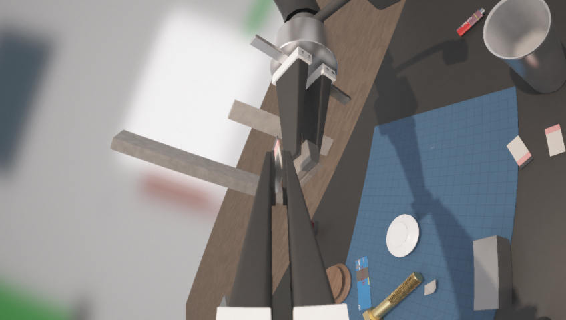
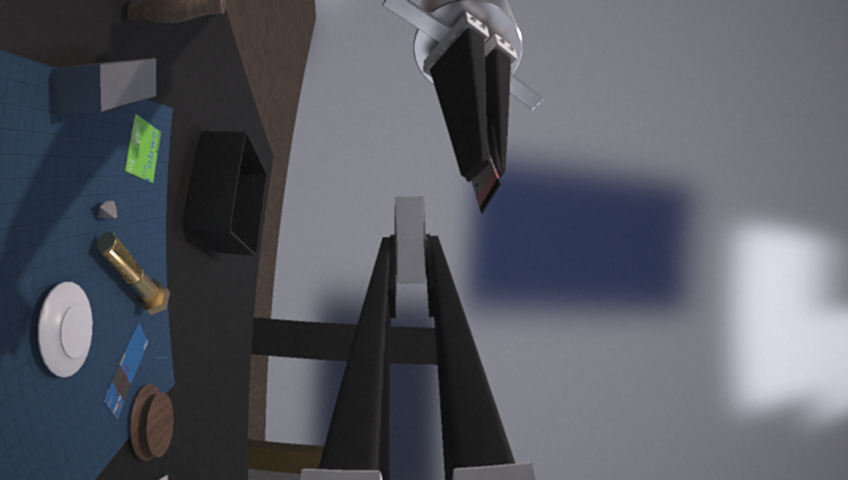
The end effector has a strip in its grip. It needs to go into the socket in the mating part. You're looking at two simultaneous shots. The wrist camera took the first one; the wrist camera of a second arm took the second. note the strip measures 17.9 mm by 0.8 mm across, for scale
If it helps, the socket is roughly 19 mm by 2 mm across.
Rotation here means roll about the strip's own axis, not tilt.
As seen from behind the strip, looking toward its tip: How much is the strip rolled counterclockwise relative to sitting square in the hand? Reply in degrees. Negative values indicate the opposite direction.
-15

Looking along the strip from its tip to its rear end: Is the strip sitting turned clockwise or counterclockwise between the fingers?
Counterclockwise
